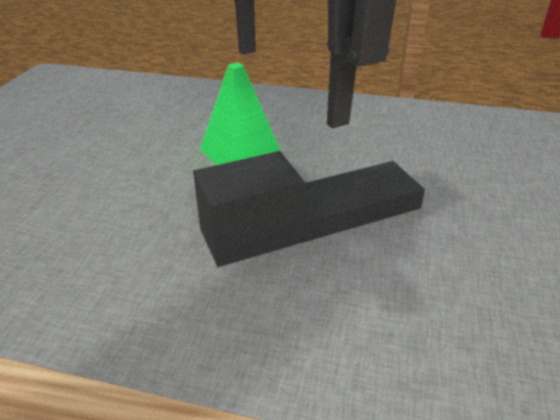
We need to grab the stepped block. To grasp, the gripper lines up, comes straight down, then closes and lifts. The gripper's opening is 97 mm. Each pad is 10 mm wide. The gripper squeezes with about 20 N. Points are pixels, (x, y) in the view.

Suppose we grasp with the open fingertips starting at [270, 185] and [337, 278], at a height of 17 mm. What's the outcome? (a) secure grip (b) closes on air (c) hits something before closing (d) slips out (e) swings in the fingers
a
